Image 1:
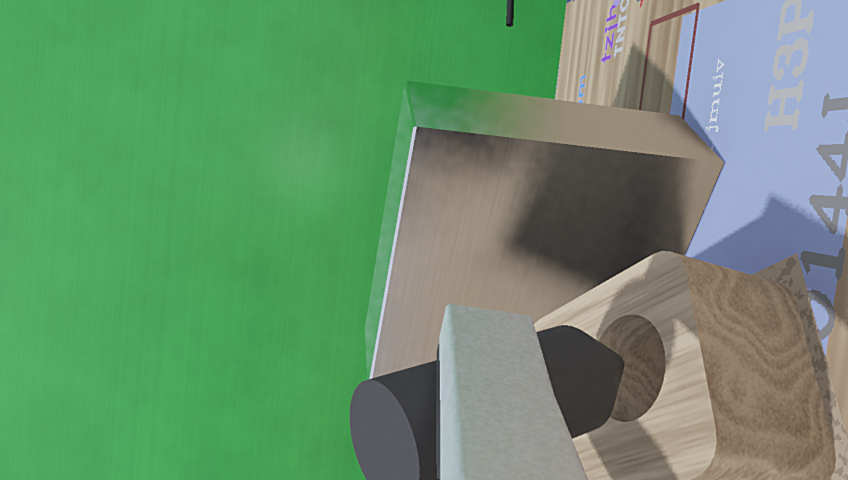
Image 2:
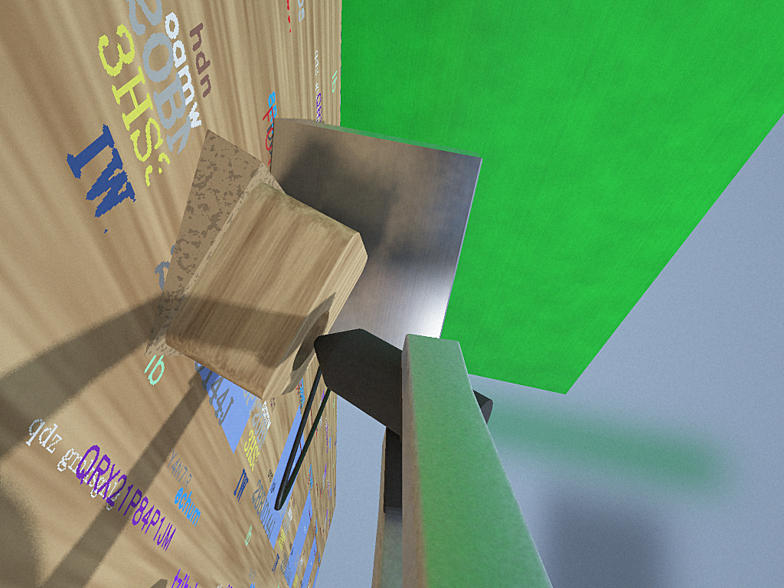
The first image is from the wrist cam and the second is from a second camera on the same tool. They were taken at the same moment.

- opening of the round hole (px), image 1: (626, 367)
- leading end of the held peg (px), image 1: (616, 363)
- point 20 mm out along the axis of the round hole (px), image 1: (544, 351)
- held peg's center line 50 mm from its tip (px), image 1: (409, 434)
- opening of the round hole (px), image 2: (311, 340)
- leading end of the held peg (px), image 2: (318, 341)
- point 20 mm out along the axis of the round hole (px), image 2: (367, 371)
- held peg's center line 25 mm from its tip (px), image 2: (380, 379)
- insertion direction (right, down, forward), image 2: [-0.88, -0.47, 0.09]
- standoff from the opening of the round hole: 1.9 mm
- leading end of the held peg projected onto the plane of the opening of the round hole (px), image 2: (312, 338)
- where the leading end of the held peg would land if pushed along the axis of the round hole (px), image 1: (623, 364)
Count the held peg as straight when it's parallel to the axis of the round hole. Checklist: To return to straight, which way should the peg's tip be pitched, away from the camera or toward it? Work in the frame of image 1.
The tip should be pitched 10° toward the camera.
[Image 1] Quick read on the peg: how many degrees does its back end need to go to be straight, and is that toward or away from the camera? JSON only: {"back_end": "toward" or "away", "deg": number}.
{"back_end": "away", "deg": 10}
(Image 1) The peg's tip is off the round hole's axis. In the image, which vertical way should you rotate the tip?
Down
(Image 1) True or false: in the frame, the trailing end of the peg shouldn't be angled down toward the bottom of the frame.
True
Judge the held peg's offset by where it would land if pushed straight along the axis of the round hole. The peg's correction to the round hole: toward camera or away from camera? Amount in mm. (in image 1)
Toward camera, 1.0 mm.
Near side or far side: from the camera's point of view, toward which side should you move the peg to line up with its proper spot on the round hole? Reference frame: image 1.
Near side
